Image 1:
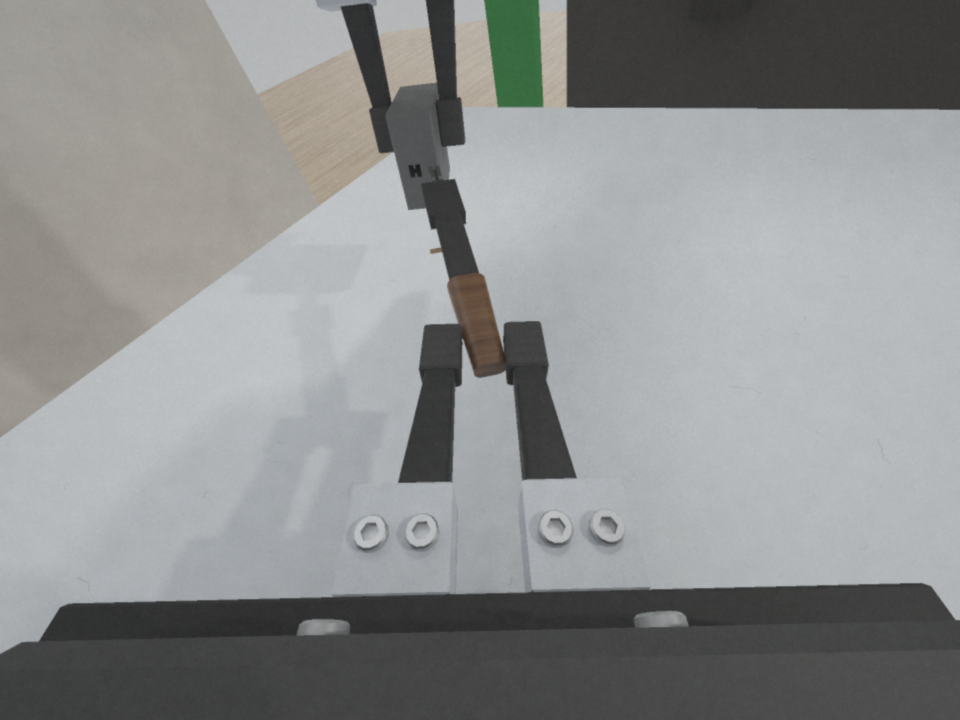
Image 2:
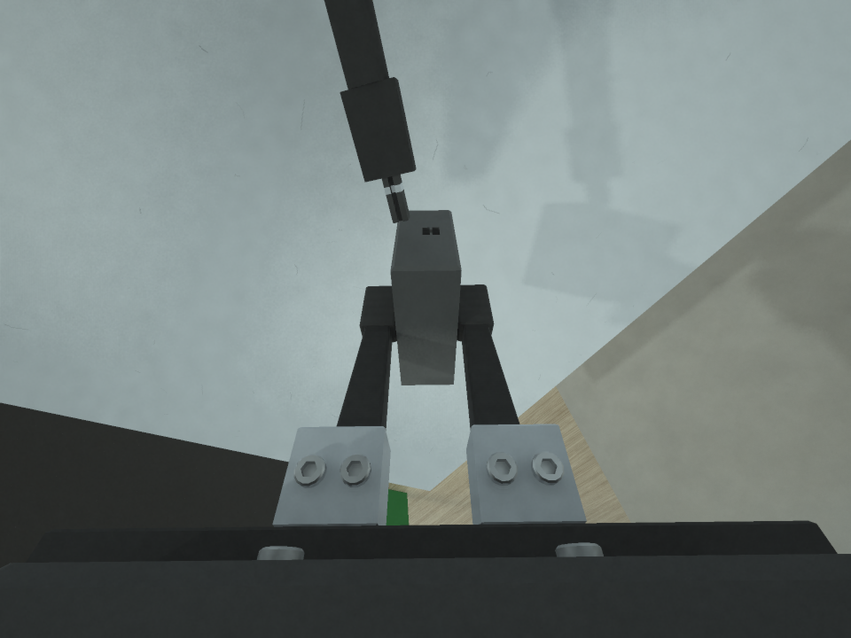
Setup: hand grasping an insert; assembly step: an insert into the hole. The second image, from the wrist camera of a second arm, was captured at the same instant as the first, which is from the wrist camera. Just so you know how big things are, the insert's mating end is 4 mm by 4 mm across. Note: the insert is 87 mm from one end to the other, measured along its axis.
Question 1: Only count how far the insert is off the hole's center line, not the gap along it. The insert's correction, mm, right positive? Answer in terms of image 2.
7.5 mm

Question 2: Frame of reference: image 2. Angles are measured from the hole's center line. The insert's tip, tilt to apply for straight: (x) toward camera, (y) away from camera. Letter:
y

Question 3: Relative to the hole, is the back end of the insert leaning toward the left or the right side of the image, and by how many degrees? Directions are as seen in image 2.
Toward the left side, 10.8 degrees

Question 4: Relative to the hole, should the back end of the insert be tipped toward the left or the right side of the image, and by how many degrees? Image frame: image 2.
Toward the right side, 10.8 degrees

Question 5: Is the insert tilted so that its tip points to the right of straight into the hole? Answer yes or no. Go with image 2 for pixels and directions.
yes
